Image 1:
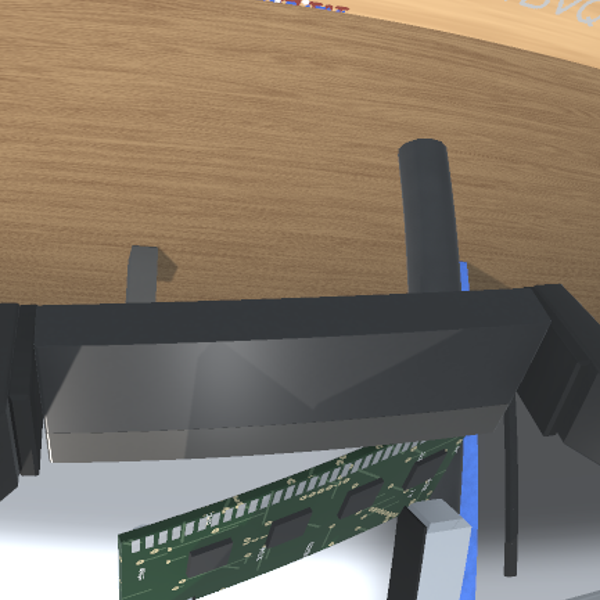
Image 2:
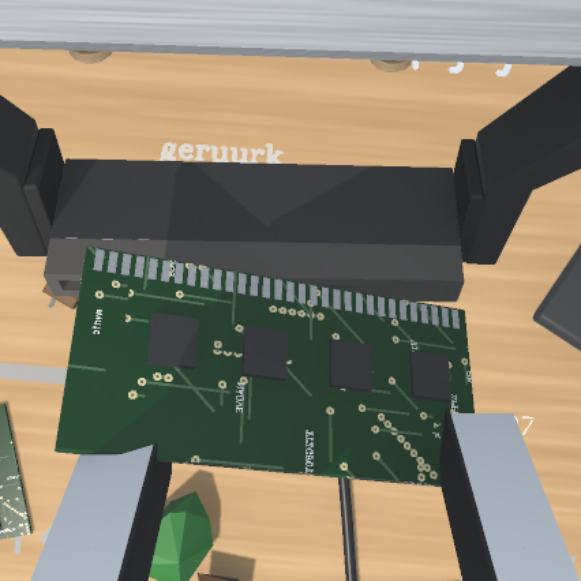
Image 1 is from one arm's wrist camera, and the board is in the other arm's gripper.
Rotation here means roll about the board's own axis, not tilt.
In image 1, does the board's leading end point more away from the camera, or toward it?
Toward
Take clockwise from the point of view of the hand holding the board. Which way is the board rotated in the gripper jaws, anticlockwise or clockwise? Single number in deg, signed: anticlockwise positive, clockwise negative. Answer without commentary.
-18
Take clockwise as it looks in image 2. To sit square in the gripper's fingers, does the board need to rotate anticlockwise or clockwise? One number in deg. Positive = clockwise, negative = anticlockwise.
-18
